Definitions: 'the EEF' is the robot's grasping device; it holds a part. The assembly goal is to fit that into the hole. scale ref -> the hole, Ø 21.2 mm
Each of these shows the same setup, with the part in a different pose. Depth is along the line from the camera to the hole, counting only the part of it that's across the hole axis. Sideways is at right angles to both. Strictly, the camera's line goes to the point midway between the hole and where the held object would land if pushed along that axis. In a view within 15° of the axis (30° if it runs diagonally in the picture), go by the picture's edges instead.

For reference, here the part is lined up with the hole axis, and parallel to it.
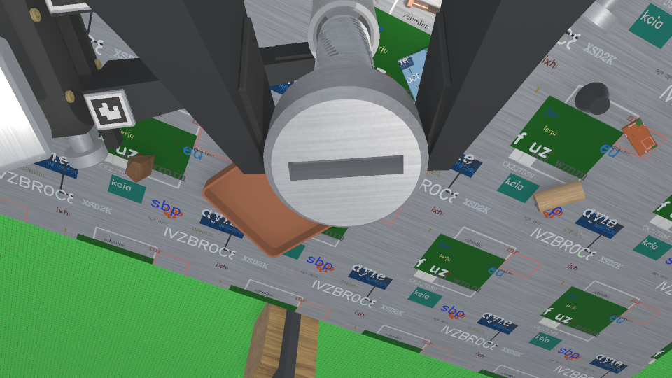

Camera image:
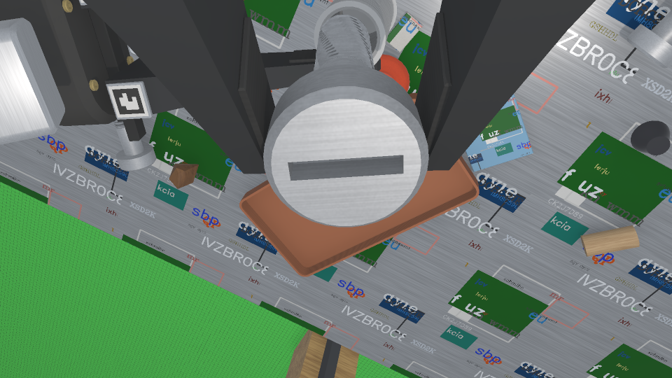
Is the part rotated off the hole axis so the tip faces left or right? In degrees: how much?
9° left
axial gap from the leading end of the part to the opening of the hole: 1.6 mm
